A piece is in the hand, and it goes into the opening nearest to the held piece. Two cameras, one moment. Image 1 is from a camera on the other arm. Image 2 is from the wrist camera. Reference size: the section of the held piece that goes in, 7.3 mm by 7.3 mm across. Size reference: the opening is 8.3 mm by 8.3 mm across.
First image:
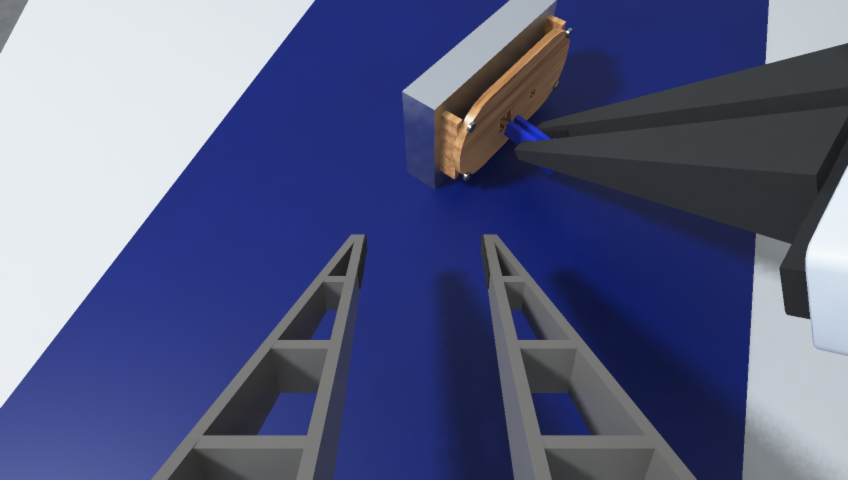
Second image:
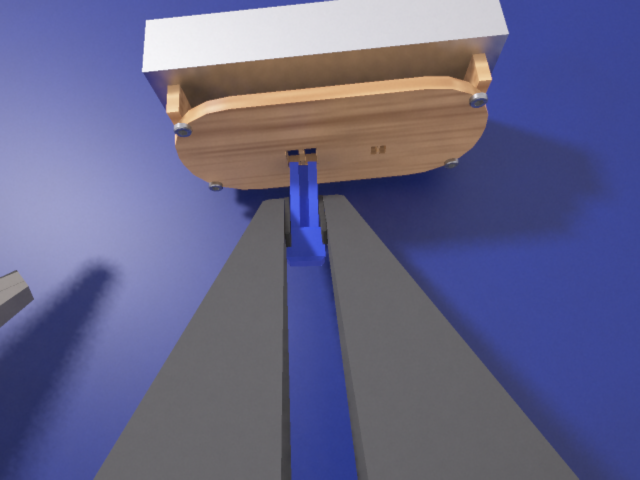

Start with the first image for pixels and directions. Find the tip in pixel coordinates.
(510,124)

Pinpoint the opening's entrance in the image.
(505,121)

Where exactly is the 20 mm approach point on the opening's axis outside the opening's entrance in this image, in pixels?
(544,142)

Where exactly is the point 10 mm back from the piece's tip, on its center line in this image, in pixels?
(528,137)

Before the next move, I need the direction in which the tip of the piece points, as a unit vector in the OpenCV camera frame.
[-0.73, -0.63, 0.25]

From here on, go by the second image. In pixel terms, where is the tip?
(303,166)

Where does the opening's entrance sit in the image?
(302,157)

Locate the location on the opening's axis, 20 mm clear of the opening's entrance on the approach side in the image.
(307,222)

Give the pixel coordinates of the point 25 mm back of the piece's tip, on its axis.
(305,254)

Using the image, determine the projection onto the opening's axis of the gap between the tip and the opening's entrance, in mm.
2.7 mm

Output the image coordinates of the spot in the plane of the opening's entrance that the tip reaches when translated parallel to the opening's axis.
(302,158)

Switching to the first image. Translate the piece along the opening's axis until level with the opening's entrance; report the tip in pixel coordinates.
(505,121)

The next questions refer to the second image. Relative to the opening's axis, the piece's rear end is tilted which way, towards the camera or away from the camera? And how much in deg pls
Away, 7.9°

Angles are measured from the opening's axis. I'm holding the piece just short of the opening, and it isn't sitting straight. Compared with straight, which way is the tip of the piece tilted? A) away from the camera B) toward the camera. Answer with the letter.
B

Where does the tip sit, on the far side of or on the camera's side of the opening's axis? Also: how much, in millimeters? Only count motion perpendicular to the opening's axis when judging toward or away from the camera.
Far side, 0.3 mm

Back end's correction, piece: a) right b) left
a

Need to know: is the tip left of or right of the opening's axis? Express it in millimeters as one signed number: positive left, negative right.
-0.2
